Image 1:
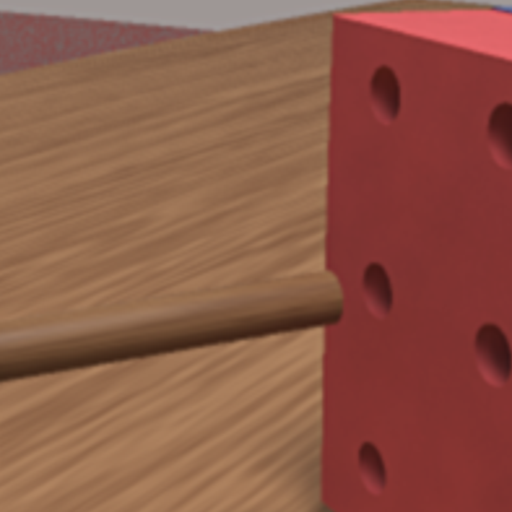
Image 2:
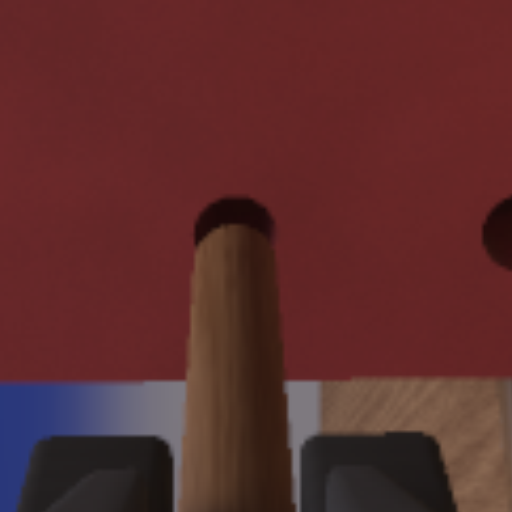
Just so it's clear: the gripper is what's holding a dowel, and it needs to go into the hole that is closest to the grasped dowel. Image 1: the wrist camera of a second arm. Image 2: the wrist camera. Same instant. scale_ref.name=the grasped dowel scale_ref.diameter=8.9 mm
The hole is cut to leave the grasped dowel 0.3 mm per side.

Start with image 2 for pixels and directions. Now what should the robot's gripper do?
It's lined up and straight, so guide it straight in.
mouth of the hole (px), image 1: (377, 290)
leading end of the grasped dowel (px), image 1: (329, 297)
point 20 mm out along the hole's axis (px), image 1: (269, 307)
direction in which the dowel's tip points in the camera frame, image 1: [0.80, -0.14, 0.58]
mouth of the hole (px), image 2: (235, 235)
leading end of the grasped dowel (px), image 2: (235, 263)
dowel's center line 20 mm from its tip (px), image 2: (235, 338)
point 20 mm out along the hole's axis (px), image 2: (235, 302)
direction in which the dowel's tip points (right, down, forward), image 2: [-0.03, -0.26, 0.96]
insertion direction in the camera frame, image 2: [-0.03, -0.26, 0.96]
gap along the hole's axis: 9.0 mm
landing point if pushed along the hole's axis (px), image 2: (235, 235)
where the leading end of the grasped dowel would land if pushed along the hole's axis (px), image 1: (377, 290)
